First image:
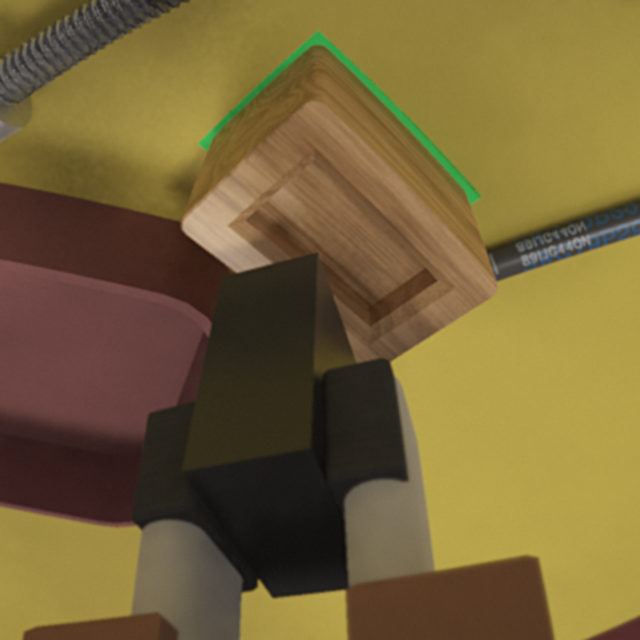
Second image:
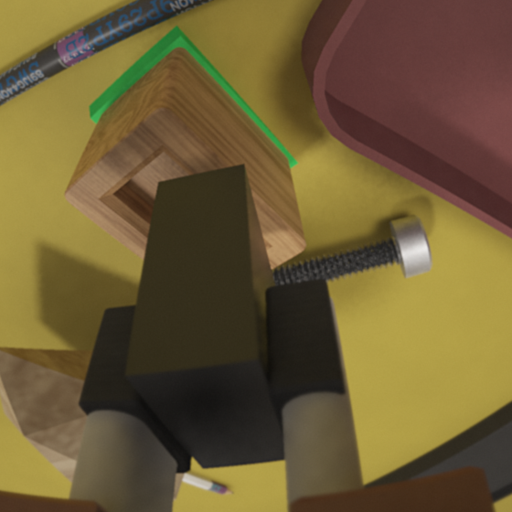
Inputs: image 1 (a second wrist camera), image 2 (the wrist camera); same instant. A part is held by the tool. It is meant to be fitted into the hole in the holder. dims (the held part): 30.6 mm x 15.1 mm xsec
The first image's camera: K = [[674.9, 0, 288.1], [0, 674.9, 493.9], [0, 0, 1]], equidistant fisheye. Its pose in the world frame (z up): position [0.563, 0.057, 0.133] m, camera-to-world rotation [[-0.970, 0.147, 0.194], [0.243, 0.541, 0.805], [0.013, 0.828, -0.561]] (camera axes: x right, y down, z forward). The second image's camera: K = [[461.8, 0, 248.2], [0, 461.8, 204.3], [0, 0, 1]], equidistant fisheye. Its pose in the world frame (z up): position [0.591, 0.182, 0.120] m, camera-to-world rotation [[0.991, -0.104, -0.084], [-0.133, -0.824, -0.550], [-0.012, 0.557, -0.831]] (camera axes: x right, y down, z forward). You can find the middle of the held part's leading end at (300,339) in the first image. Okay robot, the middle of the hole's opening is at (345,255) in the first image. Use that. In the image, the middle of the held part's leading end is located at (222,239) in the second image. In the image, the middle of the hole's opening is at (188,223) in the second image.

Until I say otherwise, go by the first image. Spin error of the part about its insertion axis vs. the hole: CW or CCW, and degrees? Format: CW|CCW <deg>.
CW 27
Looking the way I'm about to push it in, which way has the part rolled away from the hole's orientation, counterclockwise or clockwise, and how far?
Clockwise, 27°.
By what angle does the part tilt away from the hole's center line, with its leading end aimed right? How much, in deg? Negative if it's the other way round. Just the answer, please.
0
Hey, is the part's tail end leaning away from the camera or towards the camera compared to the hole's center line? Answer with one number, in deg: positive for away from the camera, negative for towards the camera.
1
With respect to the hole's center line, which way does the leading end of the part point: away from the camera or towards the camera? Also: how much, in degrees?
1° towards
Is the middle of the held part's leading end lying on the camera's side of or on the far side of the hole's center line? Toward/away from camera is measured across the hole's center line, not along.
far side
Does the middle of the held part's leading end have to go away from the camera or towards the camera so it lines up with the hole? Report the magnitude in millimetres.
7.9 mm towards
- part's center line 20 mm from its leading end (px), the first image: (294,430)
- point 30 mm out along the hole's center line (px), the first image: (347,372)
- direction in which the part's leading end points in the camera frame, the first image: [0.05, -0.80, 0.60]
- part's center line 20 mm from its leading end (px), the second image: (223,323)
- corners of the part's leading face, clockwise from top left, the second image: (158,181), (244,163), (275,286), (205,298)
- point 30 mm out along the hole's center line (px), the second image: (179,334)
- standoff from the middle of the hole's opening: 13.4 mm
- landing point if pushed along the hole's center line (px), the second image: (222,196)
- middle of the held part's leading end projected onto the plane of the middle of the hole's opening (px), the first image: (303,292)
